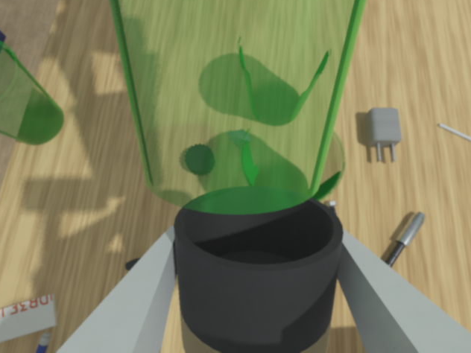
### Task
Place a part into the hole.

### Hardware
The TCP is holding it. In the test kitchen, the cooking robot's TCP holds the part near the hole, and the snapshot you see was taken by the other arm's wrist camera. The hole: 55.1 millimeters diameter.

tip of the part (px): (232, 172)
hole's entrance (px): (256, 218)
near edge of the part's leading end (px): (227, 214)
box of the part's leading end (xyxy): [145, 148, 319, 214]
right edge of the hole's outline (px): (331, 219)
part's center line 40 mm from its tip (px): (236, 31)
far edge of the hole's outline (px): (255, 188)
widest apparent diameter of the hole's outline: 151 px
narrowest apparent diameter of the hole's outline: 75 px
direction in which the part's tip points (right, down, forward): [-0.02, 0.94, 0.35]
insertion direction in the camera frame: [0.00, 0.94, 0.34]
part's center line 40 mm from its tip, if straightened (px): (232, 31)
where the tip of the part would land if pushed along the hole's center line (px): (232, 237)

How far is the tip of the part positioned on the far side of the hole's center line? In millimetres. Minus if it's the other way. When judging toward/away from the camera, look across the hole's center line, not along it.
-13.9

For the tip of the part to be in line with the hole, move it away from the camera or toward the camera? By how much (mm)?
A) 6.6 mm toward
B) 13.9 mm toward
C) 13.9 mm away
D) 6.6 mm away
C
